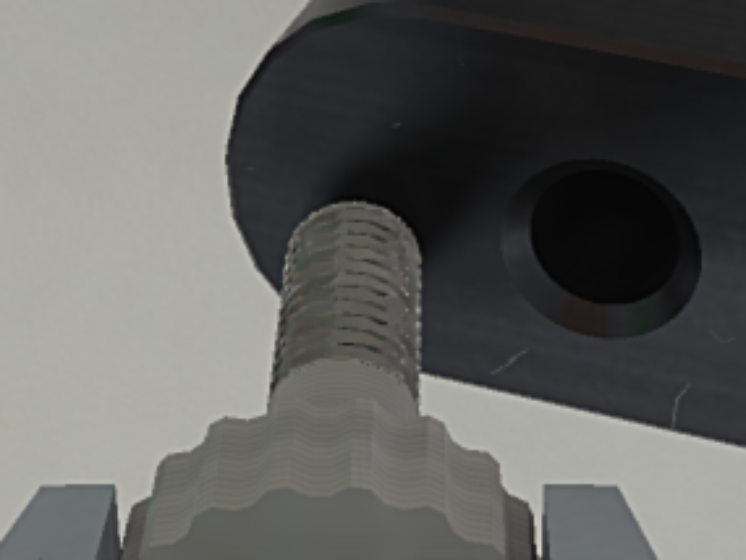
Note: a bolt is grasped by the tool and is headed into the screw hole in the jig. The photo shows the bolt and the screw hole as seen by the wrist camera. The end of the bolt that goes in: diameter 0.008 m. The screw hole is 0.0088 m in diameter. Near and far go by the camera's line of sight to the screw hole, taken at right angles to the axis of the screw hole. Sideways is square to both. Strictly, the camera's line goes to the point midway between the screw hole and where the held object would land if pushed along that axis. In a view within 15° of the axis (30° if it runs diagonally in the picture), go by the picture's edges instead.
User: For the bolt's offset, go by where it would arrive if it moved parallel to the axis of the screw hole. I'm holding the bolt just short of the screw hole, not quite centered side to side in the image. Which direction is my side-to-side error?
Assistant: Leftward.
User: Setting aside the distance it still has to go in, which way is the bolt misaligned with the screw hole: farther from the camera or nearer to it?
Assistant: Farther
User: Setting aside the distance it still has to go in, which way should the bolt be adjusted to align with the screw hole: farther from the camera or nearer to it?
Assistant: Nearer
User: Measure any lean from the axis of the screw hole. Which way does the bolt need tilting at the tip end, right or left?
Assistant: Right
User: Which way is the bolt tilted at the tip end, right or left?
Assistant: Left
